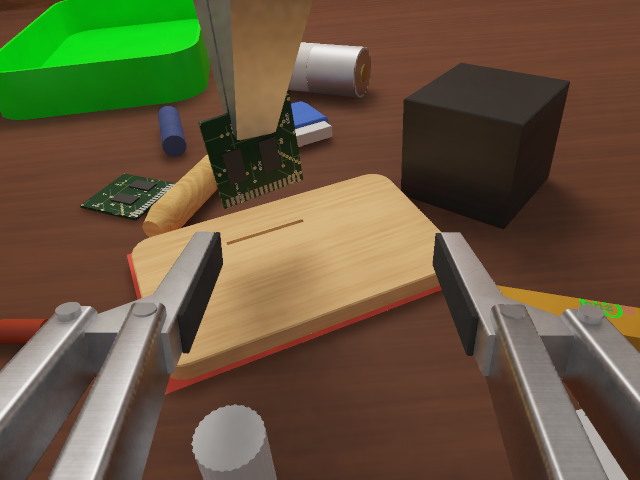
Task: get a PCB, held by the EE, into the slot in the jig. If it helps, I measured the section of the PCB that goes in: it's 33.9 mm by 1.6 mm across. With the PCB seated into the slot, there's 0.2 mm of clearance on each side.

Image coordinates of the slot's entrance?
[265, 231]
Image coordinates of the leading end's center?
[264, 193]
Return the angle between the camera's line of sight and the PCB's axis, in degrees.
56°
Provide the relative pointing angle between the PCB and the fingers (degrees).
9°
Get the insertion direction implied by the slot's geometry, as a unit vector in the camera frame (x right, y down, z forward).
[0.04, 0.75, 0.66]
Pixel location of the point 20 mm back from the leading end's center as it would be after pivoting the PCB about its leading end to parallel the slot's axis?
[258, 149]
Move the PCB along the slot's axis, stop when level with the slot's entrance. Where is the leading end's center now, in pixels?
[269, 233]
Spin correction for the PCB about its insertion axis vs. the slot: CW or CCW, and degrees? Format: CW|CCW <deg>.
CW 2
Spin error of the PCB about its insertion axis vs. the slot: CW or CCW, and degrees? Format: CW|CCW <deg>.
CCW 2
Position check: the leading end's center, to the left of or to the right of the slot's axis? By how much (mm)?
Right, 1.4 mm
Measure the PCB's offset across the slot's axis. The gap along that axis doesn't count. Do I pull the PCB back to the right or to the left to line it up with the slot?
left
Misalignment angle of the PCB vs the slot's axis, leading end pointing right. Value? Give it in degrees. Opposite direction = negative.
4
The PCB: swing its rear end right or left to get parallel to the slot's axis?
Right
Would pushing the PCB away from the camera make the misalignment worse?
No
